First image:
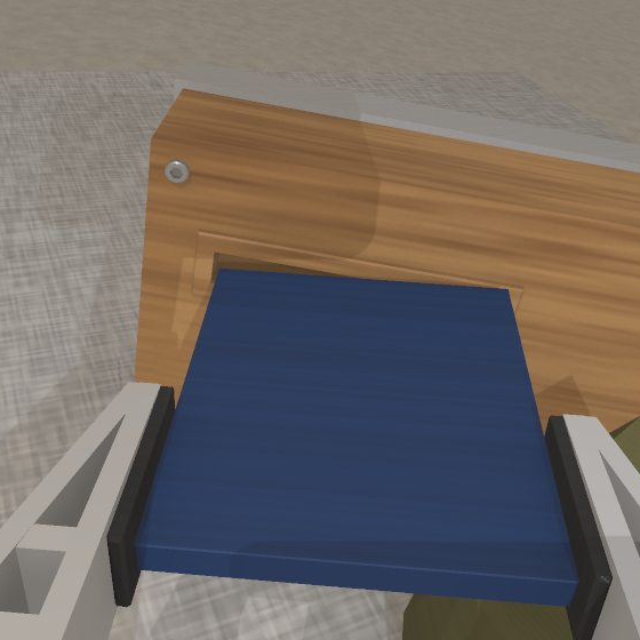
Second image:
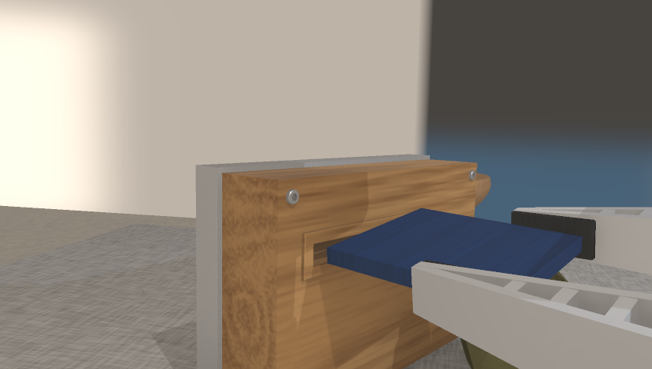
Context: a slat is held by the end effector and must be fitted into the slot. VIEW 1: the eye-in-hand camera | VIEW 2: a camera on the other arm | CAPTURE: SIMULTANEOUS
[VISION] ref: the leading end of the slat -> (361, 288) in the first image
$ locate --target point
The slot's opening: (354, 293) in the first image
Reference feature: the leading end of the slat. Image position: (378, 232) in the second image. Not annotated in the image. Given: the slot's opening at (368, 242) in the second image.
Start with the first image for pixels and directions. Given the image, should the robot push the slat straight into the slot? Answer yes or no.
No. Twist the slat 7° clockwise, as seen from its rear end. Shift the slat 0.0014 m left and 0.0038 m away from the camera. Then push it straight in.
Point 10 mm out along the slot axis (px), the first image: (353, 323)
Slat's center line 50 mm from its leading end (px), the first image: (355, 507)
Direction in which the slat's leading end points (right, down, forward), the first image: [0.06, -0.51, 0.86]
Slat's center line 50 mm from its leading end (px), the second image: (515, 263)
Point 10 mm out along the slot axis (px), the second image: (391, 246)
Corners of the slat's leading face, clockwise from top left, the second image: (326, 247), (420, 207), (420, 220), (326, 263)
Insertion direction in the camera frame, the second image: [-0.75, -0.09, 0.66]
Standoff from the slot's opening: 0.0038 m
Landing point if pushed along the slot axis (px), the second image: (369, 231)
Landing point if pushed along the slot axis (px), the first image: (362, 277)
